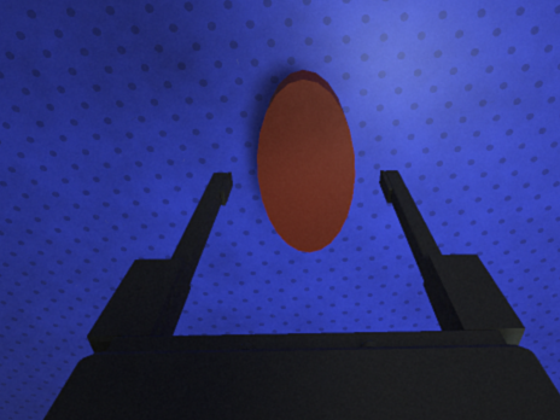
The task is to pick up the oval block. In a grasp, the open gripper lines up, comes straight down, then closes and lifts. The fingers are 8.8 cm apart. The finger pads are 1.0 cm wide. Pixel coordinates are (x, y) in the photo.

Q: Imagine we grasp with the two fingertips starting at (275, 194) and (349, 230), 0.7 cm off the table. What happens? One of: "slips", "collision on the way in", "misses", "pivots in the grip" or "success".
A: collision on the way in
